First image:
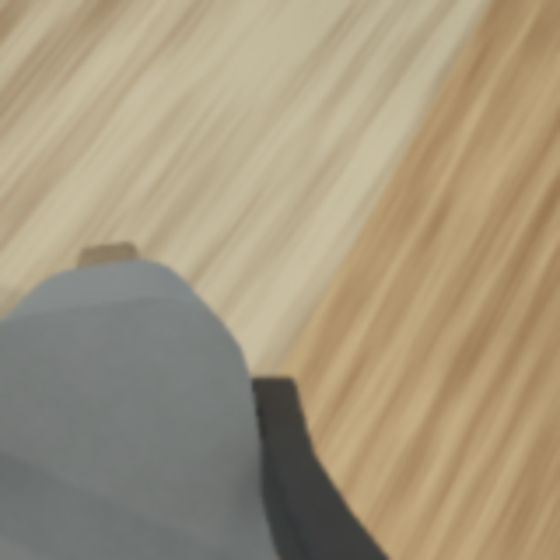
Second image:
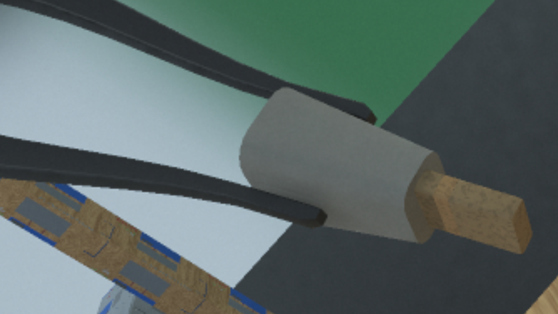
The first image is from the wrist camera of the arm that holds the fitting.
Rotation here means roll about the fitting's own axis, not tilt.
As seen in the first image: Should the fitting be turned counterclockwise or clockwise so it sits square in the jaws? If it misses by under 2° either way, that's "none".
Clockwise
